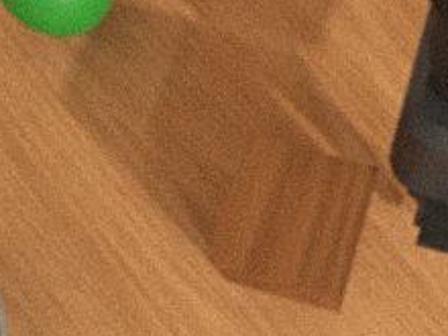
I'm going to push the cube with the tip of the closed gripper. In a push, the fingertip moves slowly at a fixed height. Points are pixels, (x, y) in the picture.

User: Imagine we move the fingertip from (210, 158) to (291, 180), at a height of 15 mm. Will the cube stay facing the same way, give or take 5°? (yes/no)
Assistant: no
